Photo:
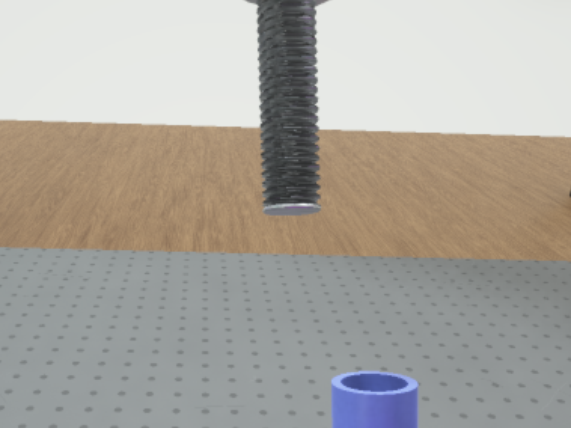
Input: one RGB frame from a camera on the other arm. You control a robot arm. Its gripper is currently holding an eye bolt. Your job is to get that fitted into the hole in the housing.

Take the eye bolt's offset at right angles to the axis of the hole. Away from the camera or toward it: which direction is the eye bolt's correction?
Away from the camera.
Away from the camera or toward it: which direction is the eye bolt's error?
Toward the camera.
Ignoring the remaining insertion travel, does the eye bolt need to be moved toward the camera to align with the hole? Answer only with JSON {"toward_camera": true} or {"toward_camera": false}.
{"toward_camera": false}
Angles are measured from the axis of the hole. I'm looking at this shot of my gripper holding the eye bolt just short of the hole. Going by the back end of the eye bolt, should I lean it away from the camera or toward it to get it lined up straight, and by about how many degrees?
Toward the camera, 8°
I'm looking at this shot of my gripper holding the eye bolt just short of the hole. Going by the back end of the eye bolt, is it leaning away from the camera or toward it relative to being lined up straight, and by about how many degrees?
Away from the camera, 8°
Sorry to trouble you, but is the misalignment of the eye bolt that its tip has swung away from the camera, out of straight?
No
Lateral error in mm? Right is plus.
-10.8 mm
